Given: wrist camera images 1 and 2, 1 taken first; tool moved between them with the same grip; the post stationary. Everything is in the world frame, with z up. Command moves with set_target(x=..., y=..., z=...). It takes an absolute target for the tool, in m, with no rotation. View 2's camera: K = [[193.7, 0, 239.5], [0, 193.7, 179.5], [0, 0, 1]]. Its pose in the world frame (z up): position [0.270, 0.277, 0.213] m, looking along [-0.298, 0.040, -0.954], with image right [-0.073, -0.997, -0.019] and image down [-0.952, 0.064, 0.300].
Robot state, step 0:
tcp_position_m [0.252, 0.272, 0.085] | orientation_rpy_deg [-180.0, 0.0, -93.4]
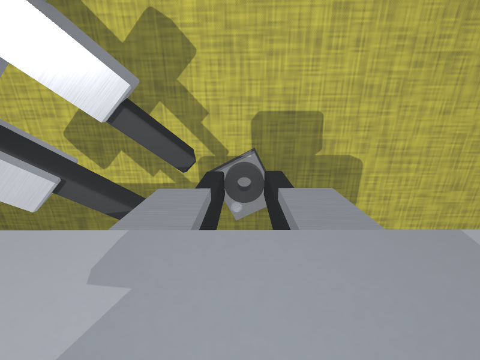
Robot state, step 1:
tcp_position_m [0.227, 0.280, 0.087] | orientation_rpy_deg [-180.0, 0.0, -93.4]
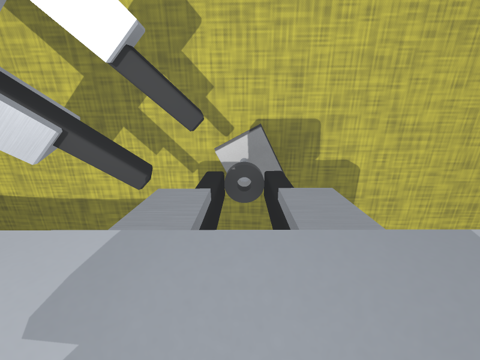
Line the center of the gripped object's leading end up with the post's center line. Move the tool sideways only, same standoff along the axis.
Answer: set_target(x=0.227, y=0.280, z=0.087)
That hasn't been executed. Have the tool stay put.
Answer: set_target(x=0.227, y=0.280, z=0.087)
